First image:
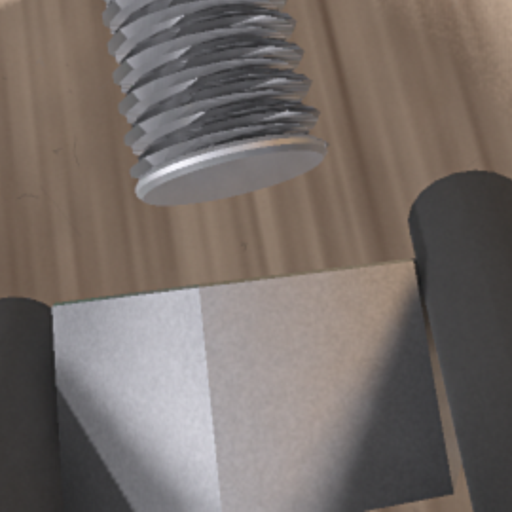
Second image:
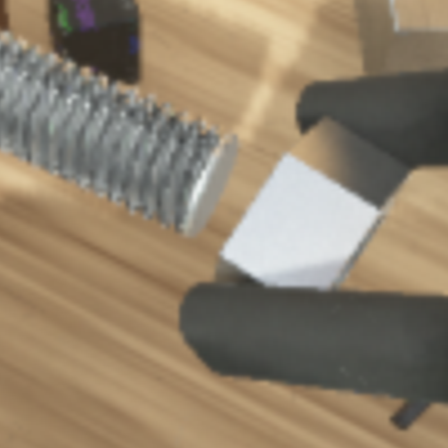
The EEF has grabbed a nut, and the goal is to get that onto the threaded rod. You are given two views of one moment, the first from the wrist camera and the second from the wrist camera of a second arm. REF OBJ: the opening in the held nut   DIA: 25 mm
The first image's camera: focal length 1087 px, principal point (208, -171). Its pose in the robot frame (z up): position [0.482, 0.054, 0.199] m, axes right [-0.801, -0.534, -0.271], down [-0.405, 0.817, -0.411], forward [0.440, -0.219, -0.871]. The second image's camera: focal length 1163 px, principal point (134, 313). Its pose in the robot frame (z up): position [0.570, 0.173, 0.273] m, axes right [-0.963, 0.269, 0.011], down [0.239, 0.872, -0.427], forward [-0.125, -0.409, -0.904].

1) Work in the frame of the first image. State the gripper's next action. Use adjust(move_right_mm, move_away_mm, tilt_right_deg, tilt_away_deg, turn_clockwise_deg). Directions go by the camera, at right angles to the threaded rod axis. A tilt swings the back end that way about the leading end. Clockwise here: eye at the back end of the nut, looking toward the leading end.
adjust(0.7, 0.7, 6, -5, 0)
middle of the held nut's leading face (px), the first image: (249, 279)
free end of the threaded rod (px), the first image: (233, 179)
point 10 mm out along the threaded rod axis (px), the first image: (253, 268)
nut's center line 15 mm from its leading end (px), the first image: (267, 430)
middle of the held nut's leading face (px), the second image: (263, 210)
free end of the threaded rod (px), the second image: (215, 187)
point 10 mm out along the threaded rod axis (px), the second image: (259, 208)
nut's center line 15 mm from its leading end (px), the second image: (326, 250)
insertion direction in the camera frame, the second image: [-0.88, -0.43, 0.19]
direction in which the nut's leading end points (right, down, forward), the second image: [-0.82, -0.55, 0.17]
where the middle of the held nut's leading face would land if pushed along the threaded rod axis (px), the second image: (214, 187)
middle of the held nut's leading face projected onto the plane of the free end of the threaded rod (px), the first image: (228, 179)
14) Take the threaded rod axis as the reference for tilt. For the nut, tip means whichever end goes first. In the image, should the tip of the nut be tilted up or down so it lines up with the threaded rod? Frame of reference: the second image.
down
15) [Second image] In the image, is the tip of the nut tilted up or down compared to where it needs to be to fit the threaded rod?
up
